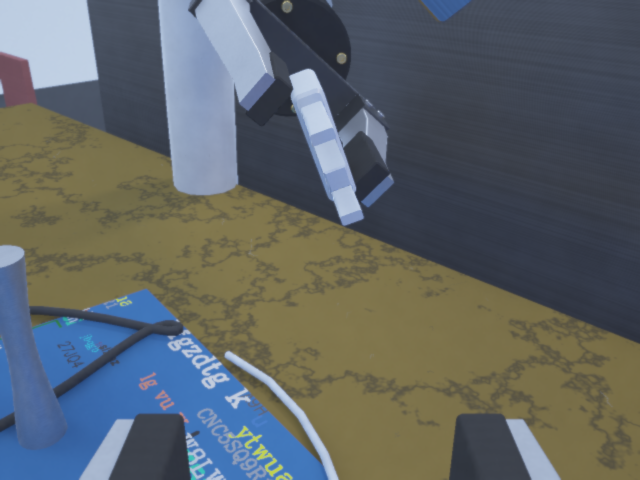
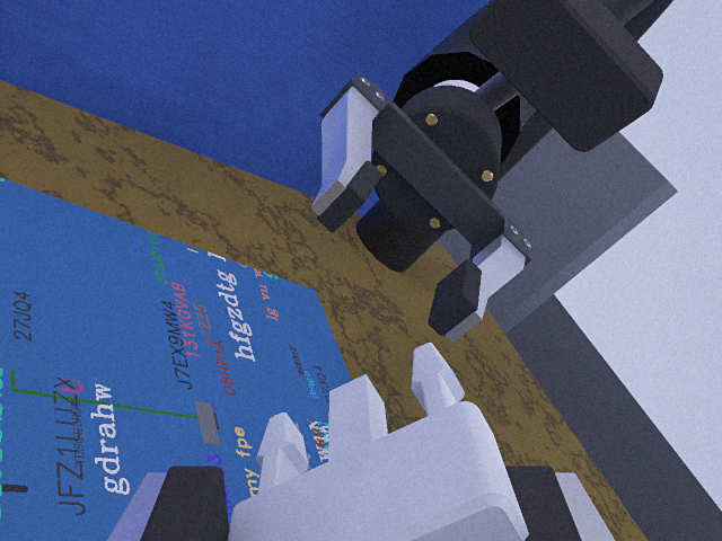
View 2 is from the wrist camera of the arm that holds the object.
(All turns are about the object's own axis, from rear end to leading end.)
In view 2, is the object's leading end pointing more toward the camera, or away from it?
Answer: Away
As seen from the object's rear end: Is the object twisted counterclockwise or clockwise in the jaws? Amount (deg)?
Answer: 28° counterclockwise
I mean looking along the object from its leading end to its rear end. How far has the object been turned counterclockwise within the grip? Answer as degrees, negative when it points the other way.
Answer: -28
